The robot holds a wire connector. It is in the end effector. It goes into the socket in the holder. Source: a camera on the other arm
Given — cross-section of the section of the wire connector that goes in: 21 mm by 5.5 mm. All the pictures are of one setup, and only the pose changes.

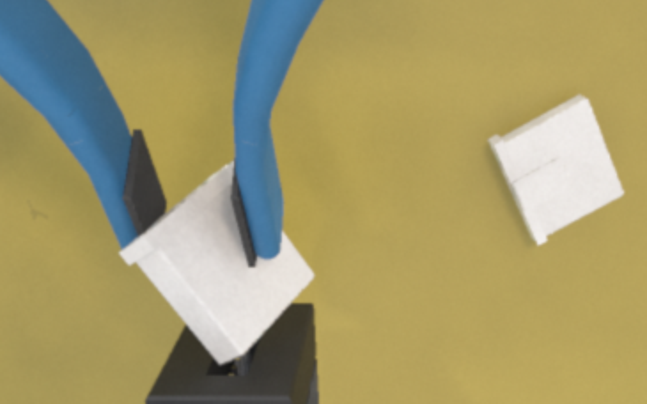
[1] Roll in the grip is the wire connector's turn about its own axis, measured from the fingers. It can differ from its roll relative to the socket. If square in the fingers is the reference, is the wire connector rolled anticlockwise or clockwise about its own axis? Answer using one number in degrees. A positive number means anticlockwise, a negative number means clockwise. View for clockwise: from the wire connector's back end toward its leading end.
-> -29
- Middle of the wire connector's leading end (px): (269, 319)
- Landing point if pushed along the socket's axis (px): (271, 344)

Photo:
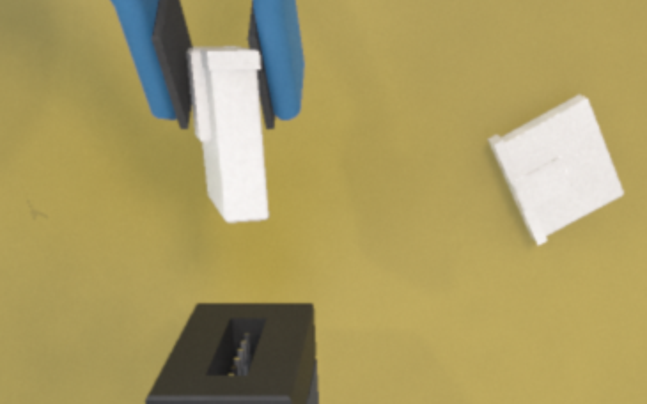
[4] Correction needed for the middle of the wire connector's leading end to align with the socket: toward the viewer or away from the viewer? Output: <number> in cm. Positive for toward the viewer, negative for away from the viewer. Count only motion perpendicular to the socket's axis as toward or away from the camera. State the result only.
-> +0.1
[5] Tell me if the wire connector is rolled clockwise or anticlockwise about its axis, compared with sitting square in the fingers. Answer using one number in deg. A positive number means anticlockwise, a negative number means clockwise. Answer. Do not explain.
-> +18
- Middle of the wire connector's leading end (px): (236, 207)
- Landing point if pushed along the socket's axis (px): (249, 342)

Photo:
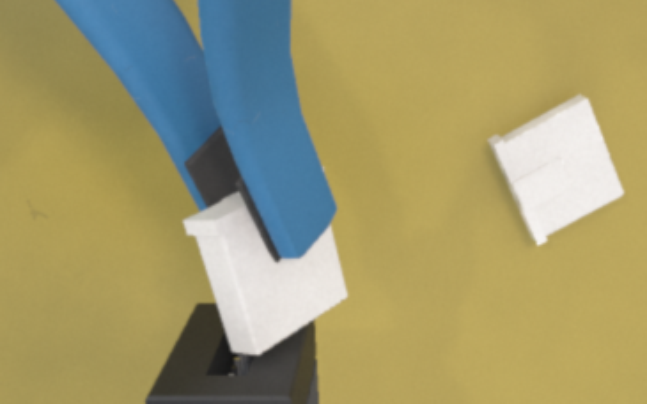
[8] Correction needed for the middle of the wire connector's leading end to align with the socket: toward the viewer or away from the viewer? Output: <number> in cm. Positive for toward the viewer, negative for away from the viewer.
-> +0.3
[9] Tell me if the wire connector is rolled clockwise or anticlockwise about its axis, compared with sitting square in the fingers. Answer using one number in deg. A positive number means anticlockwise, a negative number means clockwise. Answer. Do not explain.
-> +3
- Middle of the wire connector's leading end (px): (292, 324)
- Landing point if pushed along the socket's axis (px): (293, 334)

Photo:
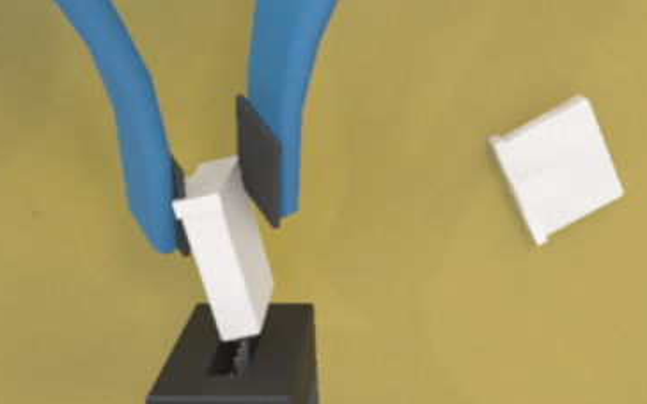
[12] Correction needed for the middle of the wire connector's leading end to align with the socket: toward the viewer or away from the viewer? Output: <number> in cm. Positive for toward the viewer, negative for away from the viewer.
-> +0.3
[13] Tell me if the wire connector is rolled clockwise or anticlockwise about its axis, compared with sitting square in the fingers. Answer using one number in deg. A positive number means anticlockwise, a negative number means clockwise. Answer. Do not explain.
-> -30
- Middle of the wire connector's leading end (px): (250, 311)
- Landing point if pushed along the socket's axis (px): (252, 335)

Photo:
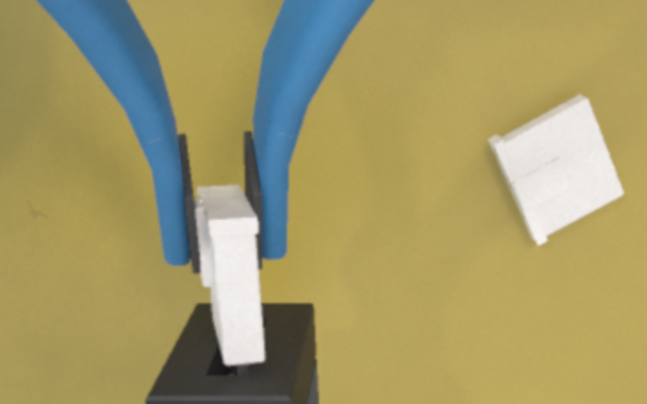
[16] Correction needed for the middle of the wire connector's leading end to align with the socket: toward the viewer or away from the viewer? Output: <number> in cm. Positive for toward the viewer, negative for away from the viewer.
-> 0.0
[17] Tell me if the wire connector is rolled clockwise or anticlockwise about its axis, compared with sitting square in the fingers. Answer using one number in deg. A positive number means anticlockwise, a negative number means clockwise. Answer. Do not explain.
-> +1
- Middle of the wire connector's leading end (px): (237, 339)
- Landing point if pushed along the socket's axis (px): (238, 344)

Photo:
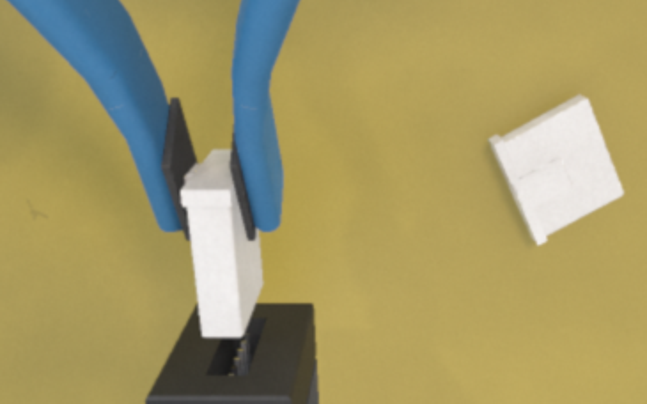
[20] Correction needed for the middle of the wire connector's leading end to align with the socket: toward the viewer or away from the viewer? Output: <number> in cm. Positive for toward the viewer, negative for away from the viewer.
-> 0.0
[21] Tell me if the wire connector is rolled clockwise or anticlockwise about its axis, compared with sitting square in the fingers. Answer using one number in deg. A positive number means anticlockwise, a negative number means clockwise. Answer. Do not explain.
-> 0
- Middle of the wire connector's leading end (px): (234, 309)
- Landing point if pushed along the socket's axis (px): (238, 344)

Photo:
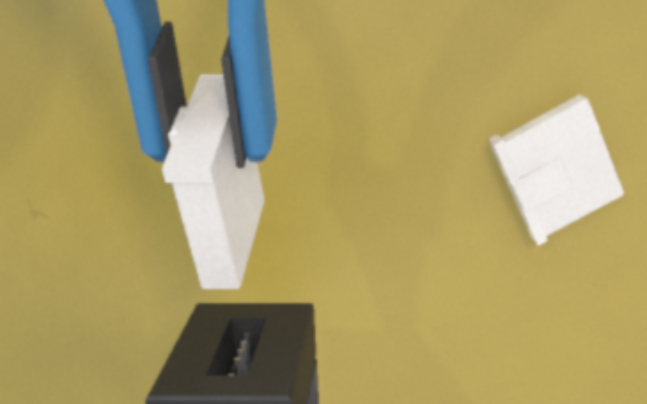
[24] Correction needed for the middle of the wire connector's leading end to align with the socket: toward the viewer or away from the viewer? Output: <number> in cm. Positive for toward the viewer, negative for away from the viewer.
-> +0.7
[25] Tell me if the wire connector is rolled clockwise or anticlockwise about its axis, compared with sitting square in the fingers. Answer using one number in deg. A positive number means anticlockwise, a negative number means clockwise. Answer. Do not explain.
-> -4
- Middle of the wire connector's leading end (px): (234, 243)
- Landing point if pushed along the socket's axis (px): (242, 325)
